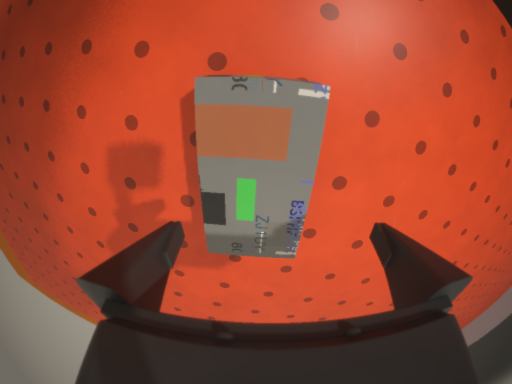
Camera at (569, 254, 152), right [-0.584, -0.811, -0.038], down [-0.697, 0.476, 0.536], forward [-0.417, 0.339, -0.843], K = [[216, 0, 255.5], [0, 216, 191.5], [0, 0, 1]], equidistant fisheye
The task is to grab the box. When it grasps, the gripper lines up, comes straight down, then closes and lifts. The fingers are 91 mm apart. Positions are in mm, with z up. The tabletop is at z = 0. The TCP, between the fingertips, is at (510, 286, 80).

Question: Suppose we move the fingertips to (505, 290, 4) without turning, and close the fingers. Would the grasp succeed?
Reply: No
